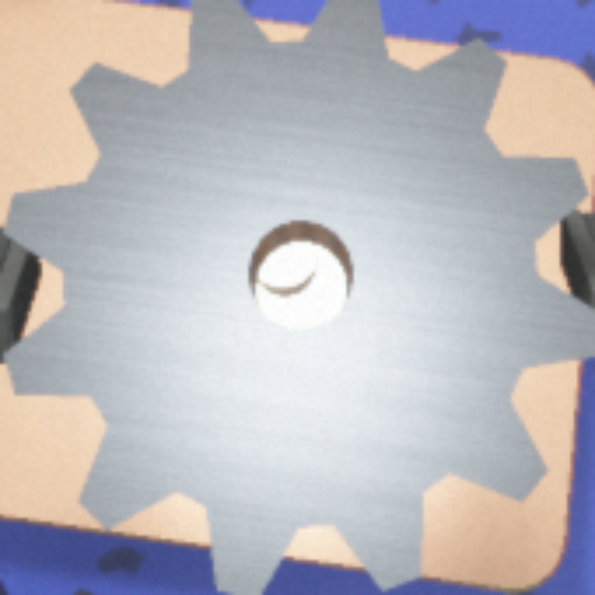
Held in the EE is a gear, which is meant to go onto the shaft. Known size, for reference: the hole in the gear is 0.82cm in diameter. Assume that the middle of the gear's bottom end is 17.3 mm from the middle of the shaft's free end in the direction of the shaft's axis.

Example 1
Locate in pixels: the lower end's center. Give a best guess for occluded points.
(301, 288)
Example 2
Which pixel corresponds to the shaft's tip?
(282, 248)
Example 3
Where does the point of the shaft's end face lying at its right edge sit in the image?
(319, 248)
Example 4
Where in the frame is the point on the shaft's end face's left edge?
(244, 247)
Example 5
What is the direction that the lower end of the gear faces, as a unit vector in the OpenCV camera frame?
[0.00, 0.28, 0.96]
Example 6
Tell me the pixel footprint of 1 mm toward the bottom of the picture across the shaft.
9.9
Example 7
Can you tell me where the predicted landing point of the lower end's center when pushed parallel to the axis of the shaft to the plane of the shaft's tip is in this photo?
(301, 296)
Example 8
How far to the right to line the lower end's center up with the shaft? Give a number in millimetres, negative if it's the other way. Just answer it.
-2.0
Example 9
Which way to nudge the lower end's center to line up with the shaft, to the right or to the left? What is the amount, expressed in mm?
2.0 mm left
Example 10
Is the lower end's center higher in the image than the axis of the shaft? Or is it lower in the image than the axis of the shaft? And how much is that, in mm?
4.8 mm lower
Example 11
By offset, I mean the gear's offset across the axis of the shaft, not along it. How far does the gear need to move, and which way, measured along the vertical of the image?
4.8 mm toward the top
